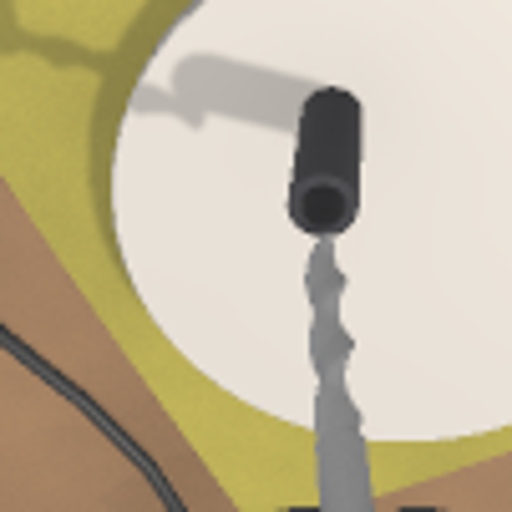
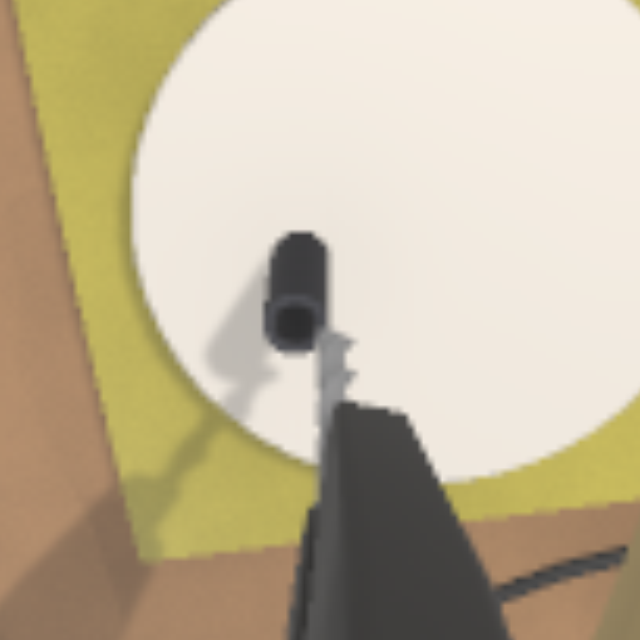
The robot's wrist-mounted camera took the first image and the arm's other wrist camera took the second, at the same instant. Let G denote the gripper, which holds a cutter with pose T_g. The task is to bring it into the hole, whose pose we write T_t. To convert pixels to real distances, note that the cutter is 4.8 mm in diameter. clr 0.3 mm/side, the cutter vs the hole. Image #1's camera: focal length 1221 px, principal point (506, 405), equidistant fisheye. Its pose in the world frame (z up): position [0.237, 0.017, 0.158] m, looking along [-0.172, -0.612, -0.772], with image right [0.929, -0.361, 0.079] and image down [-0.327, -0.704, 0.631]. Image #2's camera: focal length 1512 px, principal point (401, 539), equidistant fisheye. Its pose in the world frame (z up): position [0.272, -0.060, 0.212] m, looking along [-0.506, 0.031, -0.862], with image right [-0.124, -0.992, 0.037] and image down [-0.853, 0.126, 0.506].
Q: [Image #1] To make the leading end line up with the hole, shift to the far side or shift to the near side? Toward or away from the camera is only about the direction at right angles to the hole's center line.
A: Near side

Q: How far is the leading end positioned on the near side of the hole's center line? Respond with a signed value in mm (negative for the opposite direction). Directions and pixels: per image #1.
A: -5.0

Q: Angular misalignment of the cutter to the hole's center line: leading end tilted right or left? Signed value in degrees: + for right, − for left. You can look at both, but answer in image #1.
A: -4.8

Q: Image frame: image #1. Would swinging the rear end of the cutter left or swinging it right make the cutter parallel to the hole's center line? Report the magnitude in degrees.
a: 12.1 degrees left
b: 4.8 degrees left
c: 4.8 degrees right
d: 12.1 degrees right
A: b
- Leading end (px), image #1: (324, 250)
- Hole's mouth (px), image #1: (323, 206)
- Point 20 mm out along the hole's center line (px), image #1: (314, 304)
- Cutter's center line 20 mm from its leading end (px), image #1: (332, 352)
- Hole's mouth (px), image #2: (295, 324)
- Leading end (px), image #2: (334, 339)
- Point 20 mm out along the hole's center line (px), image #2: (291, 391)
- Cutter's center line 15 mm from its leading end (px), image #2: (336, 379)
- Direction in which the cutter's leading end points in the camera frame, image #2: [-0.06, -0.43, 0.90]
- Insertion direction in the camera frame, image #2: [-0.04, -0.51, 0.86]
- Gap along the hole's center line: 1.5 mm
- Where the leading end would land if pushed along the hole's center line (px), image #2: (334, 334)
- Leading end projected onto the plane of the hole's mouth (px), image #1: (324, 243)
